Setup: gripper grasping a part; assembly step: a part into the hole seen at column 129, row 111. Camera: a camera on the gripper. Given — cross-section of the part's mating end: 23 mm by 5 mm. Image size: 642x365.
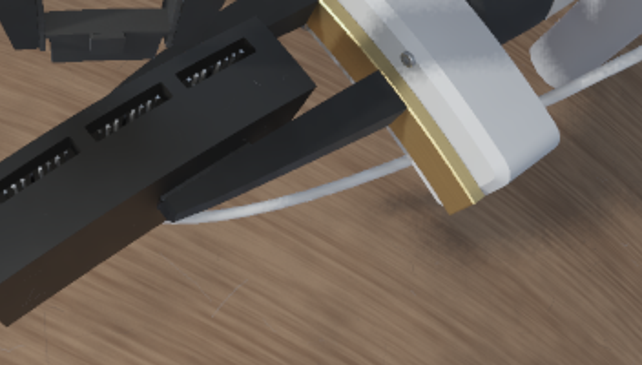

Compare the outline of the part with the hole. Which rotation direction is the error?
Clockwise
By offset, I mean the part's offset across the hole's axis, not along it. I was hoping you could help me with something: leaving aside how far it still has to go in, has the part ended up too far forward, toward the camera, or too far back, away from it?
back
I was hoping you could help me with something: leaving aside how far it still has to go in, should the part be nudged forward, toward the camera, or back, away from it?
forward
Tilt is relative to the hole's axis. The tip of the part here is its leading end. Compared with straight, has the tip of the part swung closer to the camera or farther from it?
farther
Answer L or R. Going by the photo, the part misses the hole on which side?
L
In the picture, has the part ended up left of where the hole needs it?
Yes
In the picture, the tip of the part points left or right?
left
